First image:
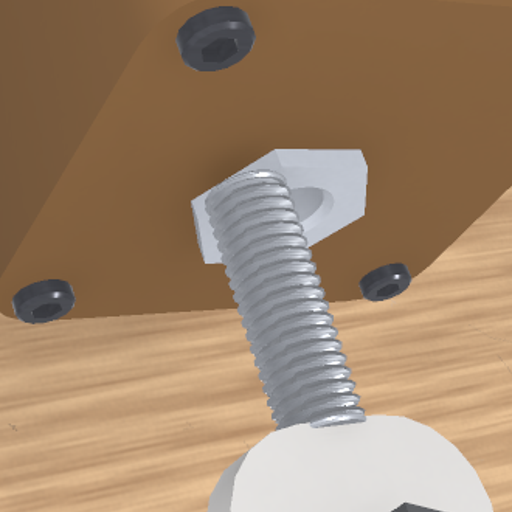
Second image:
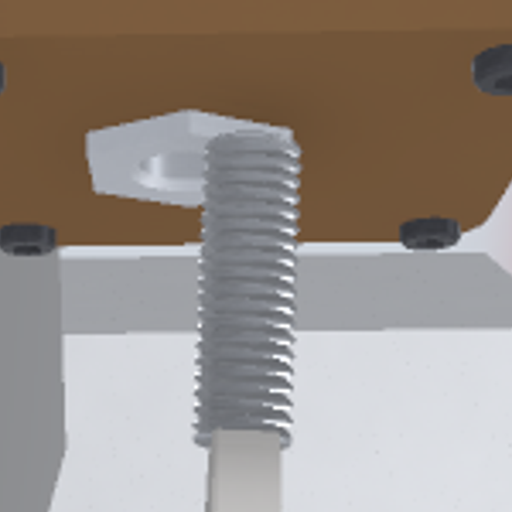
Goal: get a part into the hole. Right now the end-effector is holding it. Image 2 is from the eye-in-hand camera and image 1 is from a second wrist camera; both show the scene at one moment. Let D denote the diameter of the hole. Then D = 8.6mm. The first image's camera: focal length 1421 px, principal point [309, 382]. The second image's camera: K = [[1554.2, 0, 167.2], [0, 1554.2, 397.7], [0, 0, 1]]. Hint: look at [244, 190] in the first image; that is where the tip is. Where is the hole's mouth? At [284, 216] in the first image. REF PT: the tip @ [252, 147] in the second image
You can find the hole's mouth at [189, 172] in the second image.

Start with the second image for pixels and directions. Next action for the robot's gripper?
Tilt the part's rear end 3° right, pivoting on its tip. Shift the part 5 mm left and 7 mm away from the camera. Then guide it straight in.
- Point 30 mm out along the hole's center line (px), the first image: [390, 501]
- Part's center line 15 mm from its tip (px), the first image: [293, 339]
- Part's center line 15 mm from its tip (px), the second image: [245, 329]
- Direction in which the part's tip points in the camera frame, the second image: [0.05, -0.98, 0.17]
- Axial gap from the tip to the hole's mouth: 0 mm
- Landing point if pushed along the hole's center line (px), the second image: [252, 142]
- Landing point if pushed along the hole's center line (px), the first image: [243, 187]

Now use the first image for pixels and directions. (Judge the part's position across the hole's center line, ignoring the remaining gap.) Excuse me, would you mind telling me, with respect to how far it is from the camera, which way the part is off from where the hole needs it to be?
Too near the camera
